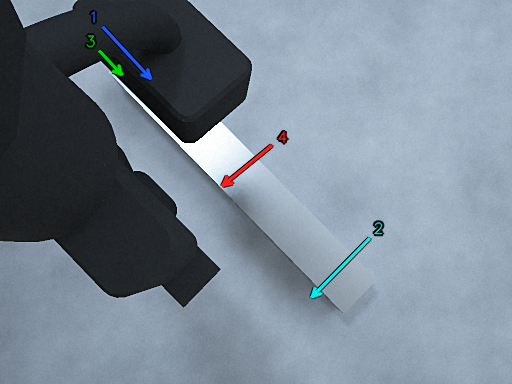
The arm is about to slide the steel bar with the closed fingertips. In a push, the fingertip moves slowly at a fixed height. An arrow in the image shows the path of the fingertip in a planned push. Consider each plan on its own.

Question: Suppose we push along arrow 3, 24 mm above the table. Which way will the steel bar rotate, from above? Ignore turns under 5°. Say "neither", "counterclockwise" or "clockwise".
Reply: neither

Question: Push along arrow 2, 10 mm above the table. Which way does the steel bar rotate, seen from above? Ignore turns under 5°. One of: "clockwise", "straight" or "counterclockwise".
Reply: clockwise
